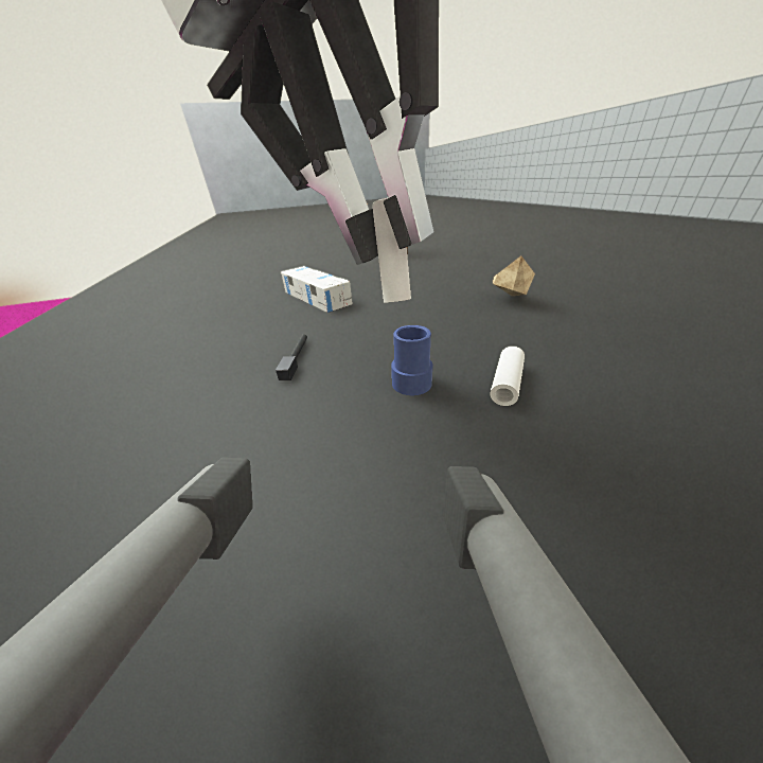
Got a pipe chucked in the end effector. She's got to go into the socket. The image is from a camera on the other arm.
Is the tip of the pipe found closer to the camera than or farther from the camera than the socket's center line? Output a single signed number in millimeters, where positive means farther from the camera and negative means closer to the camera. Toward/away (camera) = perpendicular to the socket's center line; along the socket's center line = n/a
-4.0

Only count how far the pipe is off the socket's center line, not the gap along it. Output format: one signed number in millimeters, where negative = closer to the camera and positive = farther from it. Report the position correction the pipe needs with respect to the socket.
4.0

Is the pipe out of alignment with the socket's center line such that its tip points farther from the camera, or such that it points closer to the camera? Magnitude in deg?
16° closer

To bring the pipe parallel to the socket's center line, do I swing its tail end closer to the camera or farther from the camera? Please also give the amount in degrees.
16° closer

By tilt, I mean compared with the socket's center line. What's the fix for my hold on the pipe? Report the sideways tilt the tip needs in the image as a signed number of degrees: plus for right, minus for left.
-5°

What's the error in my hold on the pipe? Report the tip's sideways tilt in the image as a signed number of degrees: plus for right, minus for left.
5°

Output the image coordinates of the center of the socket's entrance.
(412, 332)

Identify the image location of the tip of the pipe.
(397, 300)

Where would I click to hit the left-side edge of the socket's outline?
(397, 333)

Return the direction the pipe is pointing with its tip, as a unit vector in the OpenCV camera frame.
[0.13, 0.94, 0.32]

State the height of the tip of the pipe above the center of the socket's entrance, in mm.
20.8

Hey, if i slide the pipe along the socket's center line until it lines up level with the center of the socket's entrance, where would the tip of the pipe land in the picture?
(398, 336)

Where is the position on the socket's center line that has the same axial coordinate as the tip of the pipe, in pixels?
(412, 297)
